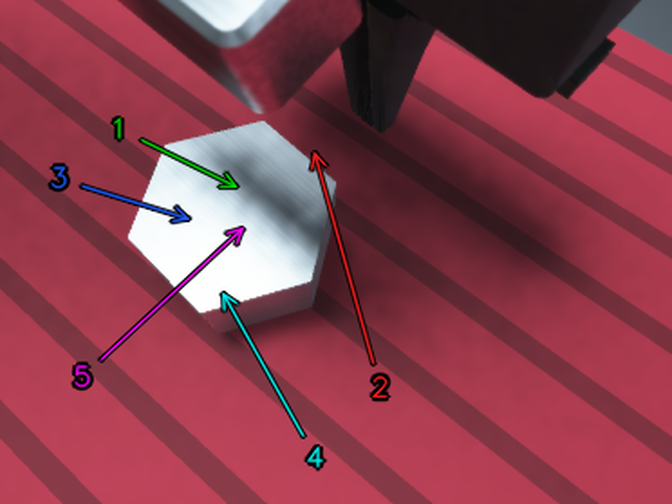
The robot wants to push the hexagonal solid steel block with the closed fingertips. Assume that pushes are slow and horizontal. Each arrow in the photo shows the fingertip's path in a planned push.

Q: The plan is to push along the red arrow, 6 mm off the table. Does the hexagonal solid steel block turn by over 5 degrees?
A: Yes
